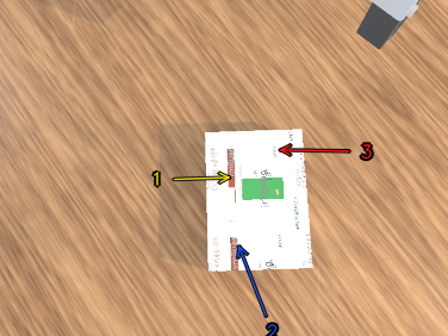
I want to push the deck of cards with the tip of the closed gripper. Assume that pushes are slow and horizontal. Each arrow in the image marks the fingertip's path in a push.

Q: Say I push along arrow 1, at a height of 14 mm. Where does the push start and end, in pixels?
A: From (173, 179) to (228, 177)

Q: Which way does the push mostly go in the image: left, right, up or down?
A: right

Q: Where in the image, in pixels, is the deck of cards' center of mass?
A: (255, 200)

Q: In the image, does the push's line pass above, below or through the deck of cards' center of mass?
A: Above it

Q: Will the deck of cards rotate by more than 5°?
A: Yes
